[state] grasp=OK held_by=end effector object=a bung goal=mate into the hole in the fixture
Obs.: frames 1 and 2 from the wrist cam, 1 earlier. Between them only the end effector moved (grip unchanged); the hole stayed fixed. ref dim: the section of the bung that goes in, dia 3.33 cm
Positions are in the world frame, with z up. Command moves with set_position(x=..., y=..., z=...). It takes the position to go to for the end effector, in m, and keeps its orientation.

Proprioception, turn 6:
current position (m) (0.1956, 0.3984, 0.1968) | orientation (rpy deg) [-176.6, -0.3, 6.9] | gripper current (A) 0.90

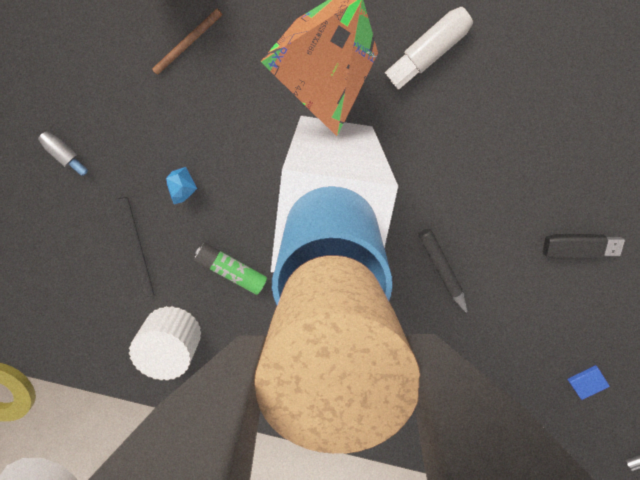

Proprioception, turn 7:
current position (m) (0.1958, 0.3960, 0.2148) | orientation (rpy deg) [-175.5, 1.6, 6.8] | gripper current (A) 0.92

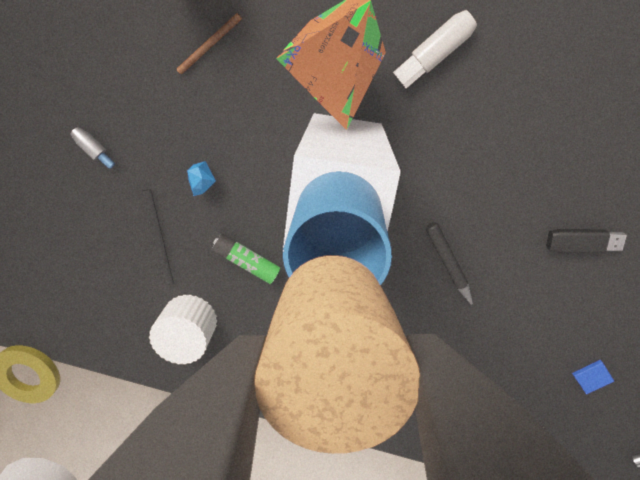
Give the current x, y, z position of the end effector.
(0.1958, 0.3960, 0.2148)
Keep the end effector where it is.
set_position(x=0.1958, y=0.3960, z=0.2148)
